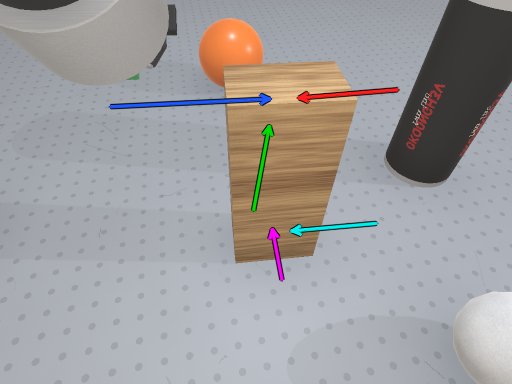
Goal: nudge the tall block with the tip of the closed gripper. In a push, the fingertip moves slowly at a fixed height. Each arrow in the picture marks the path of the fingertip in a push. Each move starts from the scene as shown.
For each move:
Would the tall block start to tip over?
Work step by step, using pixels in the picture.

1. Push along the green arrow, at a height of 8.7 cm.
Center of mass: (276, 179)
Path: (253, 209) to (269, 126)
The push is 8.7 cm up, and the edge of the base is 1.9 cm past the center of mass.
Tipping takes table friction over about 0.2, and most tables have more.
Answer: Yes.

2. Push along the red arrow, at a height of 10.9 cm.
Center of mass: (276, 179)
Path: (397, 89) to (299, 97)
The push is 10.9 cm up, and the edge of the base is 2.6 cm past the center of mass.
Tipping takes table friction over about 0.2, and most tables have more.
Answer: Yes.

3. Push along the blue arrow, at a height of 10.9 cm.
Center of mass: (276, 179)
Path: (111, 106) to (269, 98)
The push is 10.9 cm up, and the edge of the base is 2.6 cm past the center of mass.
Tipping takes table friction over about 0.2, and most tables have more.
Answer: Yes.
